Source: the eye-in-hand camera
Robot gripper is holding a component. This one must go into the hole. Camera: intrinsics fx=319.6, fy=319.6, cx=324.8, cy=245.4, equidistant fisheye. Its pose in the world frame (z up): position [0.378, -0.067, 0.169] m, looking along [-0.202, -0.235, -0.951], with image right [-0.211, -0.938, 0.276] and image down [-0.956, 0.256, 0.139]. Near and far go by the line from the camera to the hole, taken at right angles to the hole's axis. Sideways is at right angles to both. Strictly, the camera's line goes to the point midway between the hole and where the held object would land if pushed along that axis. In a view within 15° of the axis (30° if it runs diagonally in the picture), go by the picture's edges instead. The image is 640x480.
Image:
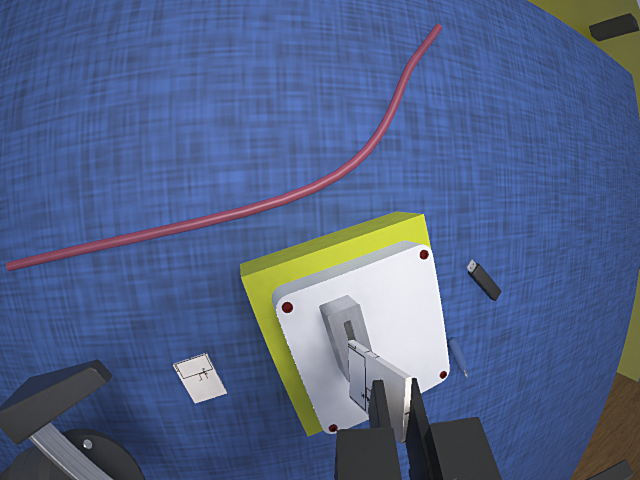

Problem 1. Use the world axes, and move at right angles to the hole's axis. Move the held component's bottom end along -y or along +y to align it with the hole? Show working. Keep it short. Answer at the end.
Move right ≈ 7.0 mm, along [0.37, -0.93, 0.00]
Move farther from the camera ≈ 9.8 mm, along [-0.93, -0.37, 0.00]
y: 7.0 × -0.93 + 9.8 × -0.37 = -10.1 mm
=> -y
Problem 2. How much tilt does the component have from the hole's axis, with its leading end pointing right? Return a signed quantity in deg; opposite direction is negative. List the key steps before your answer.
Leading end at [351, 369]
30 mm back along its center line: [402, 409]
If it were straight, that would be at [387, 418]
The difference has a component of 17.1 px right
At about 3.52 px/mm, that's 17.1 / 3.52 = 4.9 mm
Its back end leans asin(4.9 / 30) = 9° that way, so its leading end points left
=> -9
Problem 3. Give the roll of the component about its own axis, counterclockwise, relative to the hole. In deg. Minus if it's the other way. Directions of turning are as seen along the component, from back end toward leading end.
-14
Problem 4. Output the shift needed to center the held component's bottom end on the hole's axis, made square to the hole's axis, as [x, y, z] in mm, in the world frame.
[-6.5, -10.1, 0.0]
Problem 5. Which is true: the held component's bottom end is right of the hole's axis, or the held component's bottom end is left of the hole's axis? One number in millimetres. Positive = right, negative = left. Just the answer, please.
-7.0
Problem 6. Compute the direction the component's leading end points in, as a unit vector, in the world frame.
[-0.01, 0.17, -0.99]
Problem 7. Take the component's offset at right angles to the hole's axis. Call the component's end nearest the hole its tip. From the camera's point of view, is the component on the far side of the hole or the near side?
The near side
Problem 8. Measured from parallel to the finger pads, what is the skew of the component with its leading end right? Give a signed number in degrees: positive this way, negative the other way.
-25
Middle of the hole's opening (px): [353, 345]
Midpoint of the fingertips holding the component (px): [391, 393]
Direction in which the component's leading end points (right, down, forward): [-0.43, -0.08, 0.90]
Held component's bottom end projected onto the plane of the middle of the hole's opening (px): [329, 340]
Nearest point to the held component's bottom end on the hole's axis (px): [379, 374]
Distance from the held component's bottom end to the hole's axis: 12.0 mm
